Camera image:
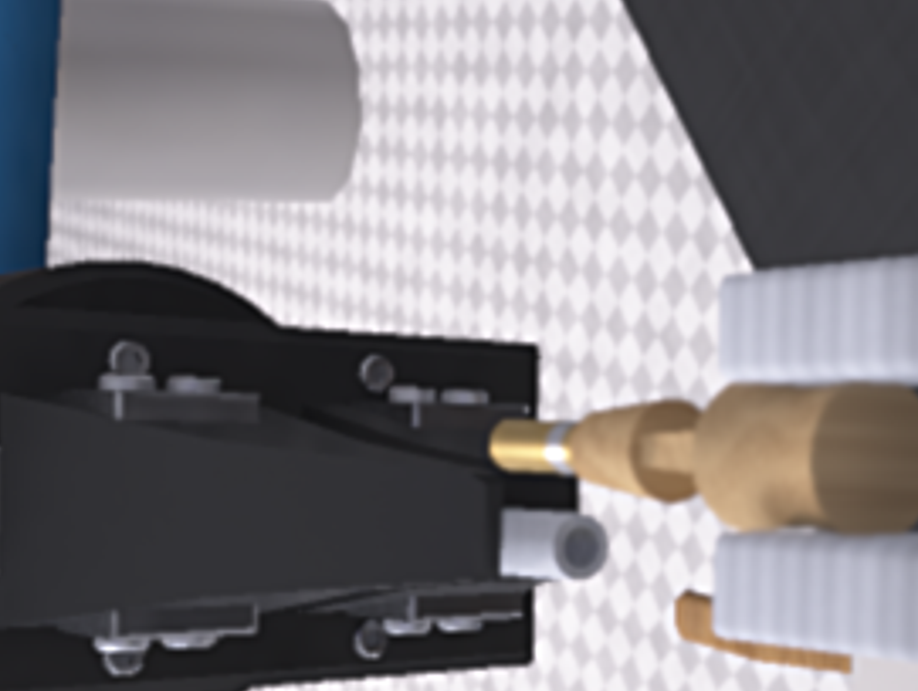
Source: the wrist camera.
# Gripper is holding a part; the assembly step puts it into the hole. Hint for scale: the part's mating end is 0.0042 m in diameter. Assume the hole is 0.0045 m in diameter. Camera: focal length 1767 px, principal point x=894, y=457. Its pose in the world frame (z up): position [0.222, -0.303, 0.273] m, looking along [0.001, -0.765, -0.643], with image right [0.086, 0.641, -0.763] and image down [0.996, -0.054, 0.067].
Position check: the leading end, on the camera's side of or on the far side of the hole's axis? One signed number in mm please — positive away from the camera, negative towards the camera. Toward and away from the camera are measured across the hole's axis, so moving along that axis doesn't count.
-23.6
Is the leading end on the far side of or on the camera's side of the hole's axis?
camera's side
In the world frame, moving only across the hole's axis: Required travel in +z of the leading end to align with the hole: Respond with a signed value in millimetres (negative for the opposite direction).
-22.1
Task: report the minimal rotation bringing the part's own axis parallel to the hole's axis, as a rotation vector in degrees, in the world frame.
[-3, 0, 1]
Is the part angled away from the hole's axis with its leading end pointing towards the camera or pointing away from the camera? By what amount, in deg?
away, 3 deg
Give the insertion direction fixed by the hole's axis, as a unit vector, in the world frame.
[-0.07, -0.99, 0.09]
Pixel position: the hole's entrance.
x=581, y=547
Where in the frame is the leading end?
x=511, y=444
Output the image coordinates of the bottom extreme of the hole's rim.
x=580, y=569
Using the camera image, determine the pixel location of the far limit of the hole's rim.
x=599, y=548
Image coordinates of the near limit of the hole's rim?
x=563, y=547
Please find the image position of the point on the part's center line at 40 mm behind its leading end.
x=809, y=456
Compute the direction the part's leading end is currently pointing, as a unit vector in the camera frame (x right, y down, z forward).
[-0.67, -0.03, 0.74]
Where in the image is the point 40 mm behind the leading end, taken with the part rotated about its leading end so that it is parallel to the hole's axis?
x=834, y=448
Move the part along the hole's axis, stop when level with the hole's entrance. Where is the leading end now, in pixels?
x=379, y=442
